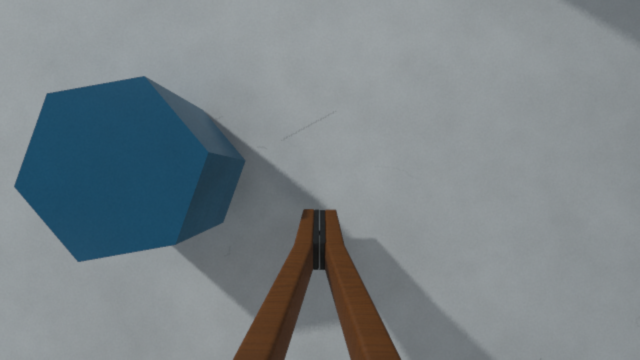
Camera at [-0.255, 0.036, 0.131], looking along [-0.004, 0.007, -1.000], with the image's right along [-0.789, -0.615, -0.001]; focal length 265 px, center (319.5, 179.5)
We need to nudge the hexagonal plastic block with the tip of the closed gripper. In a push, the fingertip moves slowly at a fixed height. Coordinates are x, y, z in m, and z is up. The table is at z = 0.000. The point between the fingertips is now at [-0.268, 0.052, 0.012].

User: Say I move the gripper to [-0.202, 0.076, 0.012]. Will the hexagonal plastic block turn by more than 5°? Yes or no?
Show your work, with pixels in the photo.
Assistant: The push goes from [319, 222] to [172, 174].
In the photo, it goes mostly left.
The center of mass is at [152, 171]. Projected to the push's height, it's at [167, 171].
The push's line passes through the center of mass.
Pushing left, through the center of mass, slides it with almost no turn.
Answer: No

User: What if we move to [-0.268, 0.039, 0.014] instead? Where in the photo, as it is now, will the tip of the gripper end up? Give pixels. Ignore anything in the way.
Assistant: [336, 201]
